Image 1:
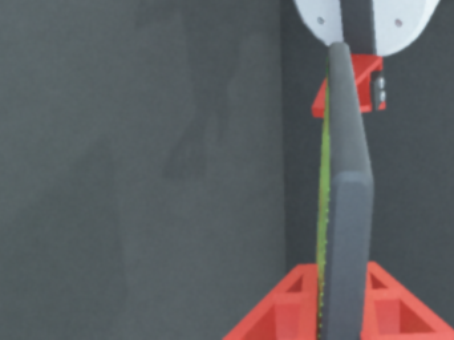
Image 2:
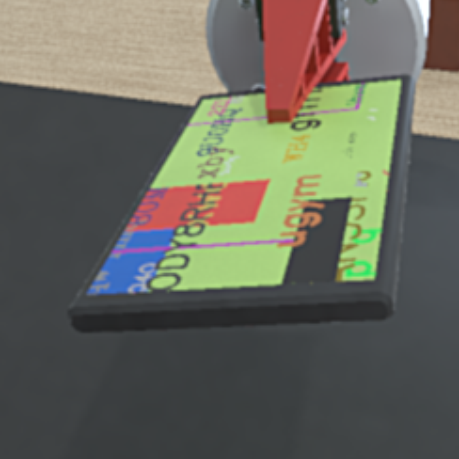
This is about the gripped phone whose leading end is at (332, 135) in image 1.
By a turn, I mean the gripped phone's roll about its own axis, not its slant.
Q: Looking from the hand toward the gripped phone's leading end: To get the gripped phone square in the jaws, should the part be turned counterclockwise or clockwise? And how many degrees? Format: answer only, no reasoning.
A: counterclockwise, 5°
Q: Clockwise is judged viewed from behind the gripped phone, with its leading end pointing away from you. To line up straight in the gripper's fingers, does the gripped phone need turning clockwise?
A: no
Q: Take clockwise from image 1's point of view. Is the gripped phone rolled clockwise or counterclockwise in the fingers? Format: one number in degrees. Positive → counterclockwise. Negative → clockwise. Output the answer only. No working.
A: -5
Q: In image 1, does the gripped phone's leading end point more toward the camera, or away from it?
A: away
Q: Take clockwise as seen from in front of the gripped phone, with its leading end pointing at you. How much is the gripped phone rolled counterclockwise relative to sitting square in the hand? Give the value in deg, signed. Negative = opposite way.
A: 5
